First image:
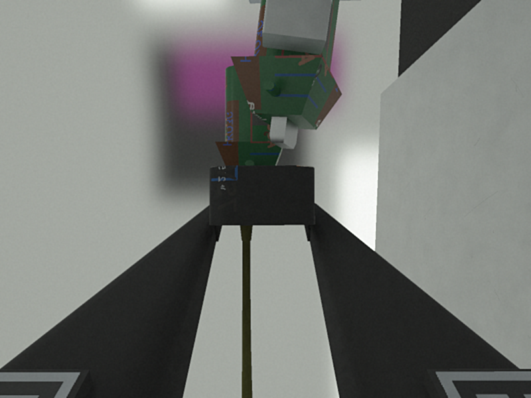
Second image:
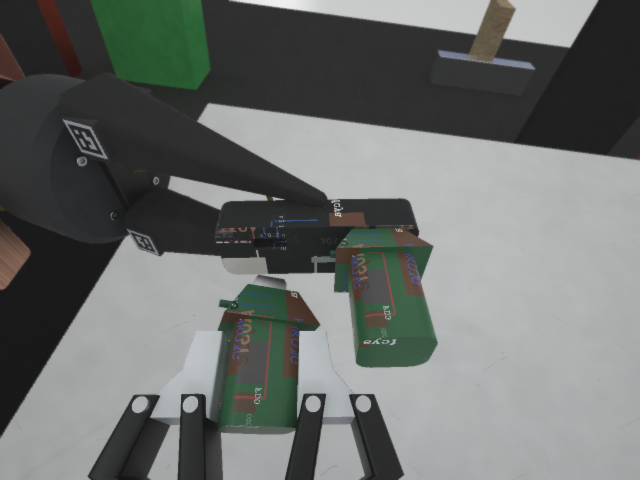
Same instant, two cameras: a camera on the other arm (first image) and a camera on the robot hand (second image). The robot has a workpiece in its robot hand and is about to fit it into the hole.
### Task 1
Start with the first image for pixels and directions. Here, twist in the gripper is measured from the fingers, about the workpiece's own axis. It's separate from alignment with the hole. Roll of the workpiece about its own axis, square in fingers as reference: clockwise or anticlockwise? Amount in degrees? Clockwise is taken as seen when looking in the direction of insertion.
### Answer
Clockwise, 20 degrees
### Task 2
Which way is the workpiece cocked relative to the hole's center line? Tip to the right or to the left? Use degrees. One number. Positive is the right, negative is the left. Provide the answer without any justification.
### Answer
-8
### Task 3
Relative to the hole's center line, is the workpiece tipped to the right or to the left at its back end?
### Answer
Right
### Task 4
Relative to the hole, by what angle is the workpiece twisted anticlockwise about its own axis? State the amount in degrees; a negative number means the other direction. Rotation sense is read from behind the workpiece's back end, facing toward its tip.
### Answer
-20
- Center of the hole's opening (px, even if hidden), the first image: (246, 172)
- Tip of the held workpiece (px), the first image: (282, 145)
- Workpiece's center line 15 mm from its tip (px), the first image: (288, 99)
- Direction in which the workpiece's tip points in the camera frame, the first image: [-0.13, 0.99, 0.00]
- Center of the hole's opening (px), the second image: (269, 244)
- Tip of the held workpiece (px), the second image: (270, 279)
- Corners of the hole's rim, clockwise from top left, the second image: (252, 240), (285, 239), (286, 248), (254, 248)
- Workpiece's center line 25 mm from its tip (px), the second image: (264, 339)
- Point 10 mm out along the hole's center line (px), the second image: (268, 263)
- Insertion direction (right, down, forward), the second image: [-0.03, -0.73, 0.68]
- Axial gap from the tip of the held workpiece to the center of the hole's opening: 8.7 mm
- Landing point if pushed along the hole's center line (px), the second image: (271, 262)
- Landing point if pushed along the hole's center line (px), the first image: (282, 172)
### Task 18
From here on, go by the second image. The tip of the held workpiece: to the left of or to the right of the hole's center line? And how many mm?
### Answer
Right, 1.4 mm
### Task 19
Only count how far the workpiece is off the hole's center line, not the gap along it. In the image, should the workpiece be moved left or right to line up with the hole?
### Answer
Left
